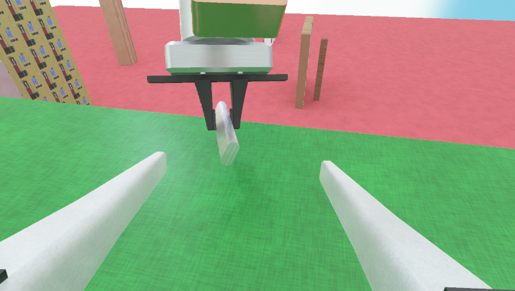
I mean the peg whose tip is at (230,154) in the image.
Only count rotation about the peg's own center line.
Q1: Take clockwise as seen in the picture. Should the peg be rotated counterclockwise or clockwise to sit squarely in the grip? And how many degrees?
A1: Counterclockwise, 25 degrees

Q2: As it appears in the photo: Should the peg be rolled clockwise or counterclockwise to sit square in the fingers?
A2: Counterclockwise
